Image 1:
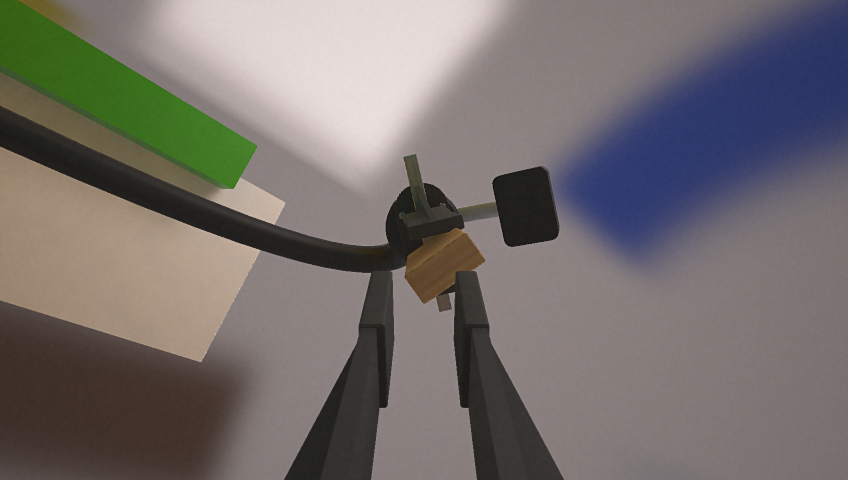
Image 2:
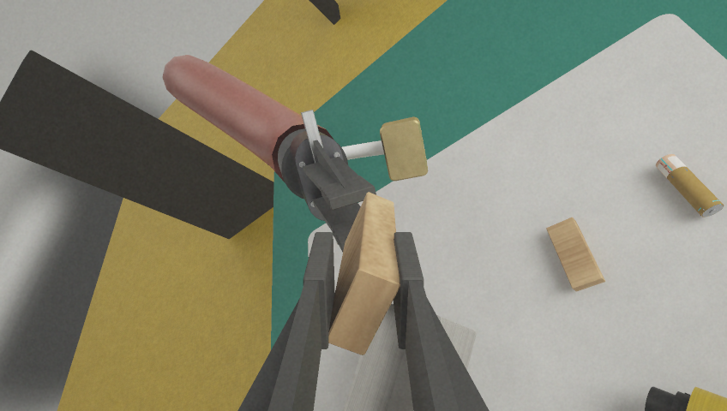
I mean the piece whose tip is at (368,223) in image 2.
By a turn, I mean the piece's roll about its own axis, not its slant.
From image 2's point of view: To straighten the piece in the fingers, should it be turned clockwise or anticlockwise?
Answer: Anticlockwise
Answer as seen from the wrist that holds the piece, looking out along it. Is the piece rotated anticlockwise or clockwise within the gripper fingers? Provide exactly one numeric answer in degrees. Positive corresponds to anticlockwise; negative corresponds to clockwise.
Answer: -22
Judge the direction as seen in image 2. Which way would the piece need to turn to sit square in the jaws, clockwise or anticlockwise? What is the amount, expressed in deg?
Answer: Anticlockwise, 22°
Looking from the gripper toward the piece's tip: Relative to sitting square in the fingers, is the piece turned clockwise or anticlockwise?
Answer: Clockwise
